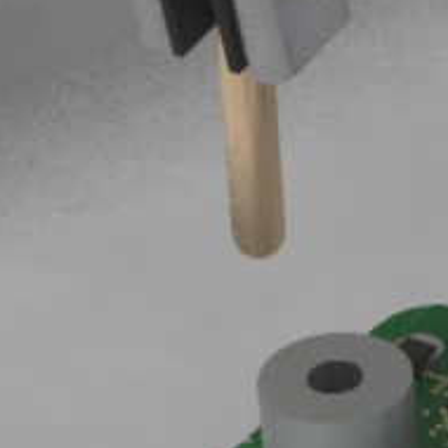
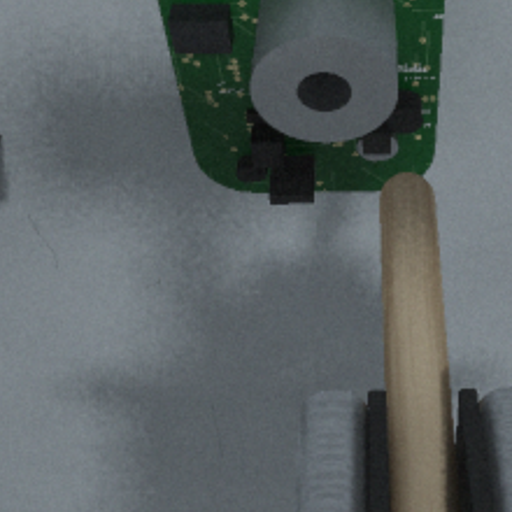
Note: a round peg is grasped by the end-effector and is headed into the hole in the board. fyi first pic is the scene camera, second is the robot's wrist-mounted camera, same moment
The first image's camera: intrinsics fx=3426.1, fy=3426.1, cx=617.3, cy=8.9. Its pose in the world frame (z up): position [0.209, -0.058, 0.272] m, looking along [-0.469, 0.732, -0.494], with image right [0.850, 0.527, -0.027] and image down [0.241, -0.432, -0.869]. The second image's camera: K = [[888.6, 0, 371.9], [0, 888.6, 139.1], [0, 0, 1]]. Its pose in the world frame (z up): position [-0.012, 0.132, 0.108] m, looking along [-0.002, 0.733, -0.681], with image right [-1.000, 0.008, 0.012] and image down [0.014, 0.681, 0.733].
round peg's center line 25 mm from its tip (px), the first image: [247, 75]

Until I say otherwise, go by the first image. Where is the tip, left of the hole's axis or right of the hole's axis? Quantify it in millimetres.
left, 7.7 mm

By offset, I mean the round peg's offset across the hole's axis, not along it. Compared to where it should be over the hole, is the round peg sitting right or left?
left
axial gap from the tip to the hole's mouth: 14.8 mm
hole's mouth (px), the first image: [335, 377]
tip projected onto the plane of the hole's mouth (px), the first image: [269, 353]
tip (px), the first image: [260, 254]
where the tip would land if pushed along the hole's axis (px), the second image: [401, 91]

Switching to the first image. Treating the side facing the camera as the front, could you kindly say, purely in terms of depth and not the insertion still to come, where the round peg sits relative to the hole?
Behind it
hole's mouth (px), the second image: [324, 92]
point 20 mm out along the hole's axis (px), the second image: [320, 215]
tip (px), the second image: [406, 178]
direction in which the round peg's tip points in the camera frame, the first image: [0.01, 0.89, 0.46]
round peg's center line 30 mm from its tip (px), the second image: [419, 425]
